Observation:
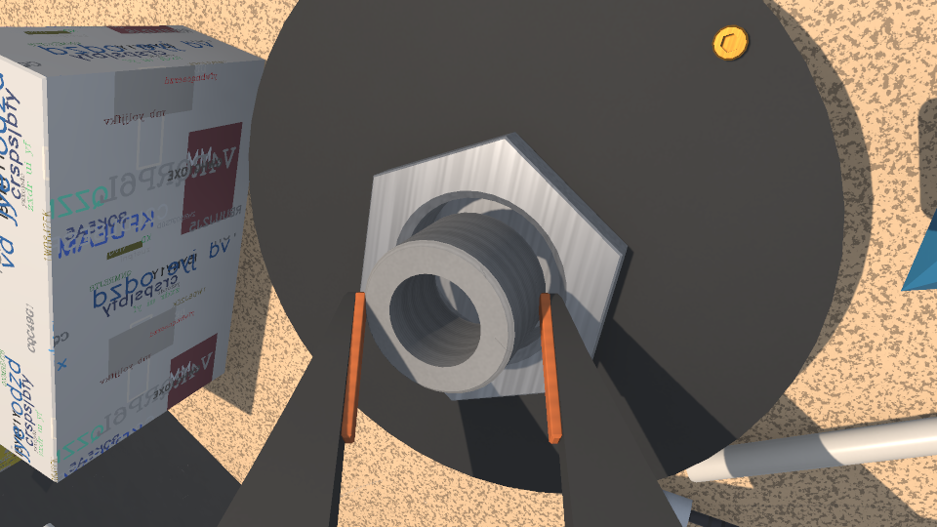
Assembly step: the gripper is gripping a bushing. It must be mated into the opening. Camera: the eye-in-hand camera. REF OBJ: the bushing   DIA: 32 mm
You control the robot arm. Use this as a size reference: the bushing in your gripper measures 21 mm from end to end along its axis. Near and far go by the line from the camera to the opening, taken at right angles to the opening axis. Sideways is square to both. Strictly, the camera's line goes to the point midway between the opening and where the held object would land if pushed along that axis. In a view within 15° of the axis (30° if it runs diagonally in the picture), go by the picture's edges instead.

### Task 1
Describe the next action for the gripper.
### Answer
It's lined up and straight, so guide it straight in.
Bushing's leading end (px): [475, 283]
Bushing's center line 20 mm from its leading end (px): [434, 320]
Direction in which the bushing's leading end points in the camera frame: [0.39, -0.33, 0.86]
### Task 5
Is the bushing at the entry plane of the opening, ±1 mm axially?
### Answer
Yes
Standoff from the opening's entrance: 0 mm
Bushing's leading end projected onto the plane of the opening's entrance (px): [475, 283]
